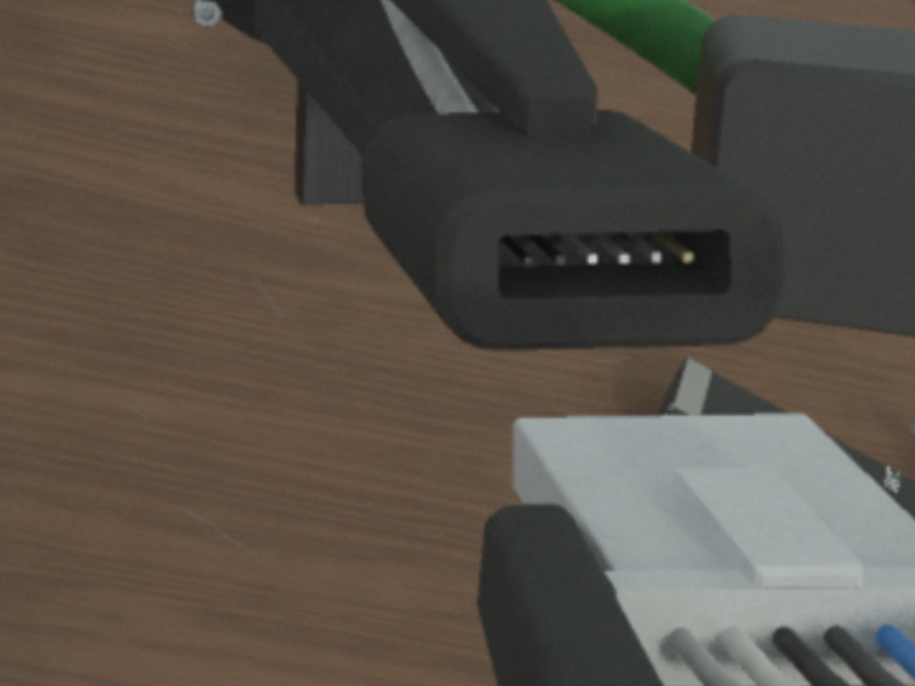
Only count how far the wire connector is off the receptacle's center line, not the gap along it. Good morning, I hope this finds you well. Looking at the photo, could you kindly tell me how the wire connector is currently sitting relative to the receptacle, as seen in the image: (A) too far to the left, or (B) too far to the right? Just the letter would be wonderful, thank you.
A
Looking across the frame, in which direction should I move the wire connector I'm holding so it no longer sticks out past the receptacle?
To the right.
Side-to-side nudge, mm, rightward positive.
10 mm
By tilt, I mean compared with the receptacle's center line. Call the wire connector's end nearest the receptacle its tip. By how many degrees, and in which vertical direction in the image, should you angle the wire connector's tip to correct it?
3° down
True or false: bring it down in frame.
False
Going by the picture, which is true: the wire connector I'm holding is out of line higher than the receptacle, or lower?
lower
